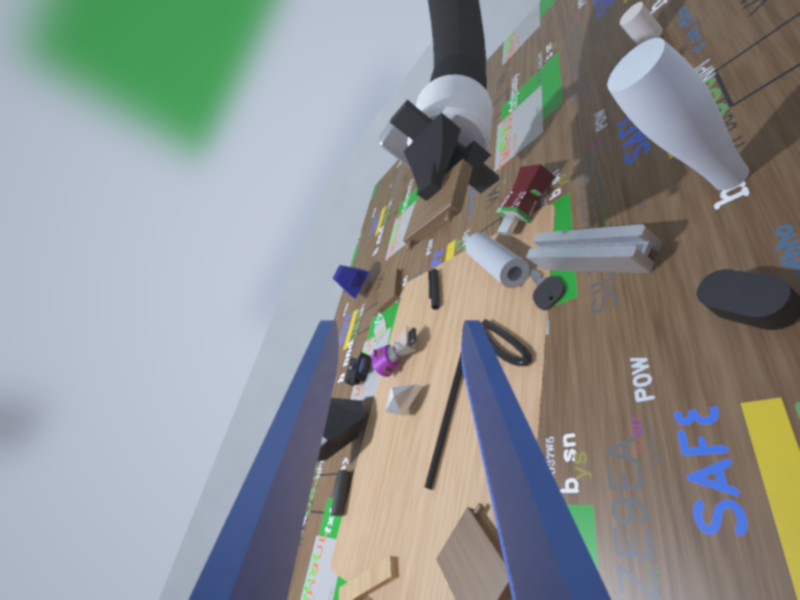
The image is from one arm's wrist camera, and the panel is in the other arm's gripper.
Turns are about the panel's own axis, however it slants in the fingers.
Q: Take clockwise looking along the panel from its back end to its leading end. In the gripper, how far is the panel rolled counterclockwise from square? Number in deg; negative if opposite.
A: -2

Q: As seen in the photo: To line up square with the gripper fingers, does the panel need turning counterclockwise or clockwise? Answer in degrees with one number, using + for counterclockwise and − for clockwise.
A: -2

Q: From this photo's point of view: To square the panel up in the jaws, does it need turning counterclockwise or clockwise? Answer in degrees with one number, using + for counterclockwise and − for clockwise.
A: -2
